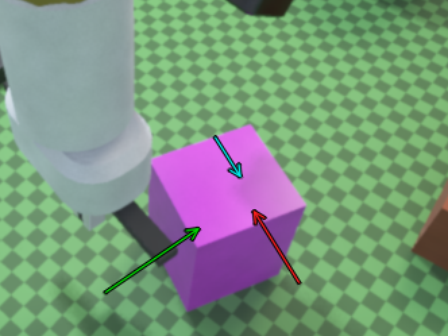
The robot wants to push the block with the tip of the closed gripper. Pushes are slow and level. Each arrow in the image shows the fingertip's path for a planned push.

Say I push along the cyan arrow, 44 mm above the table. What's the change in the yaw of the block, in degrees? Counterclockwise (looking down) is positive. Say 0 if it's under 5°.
-27

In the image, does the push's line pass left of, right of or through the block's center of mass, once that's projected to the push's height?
Right of it

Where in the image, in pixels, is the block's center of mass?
[218, 220]

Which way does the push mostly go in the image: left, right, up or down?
down

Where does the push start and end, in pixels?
From [215, 137] to [240, 176]
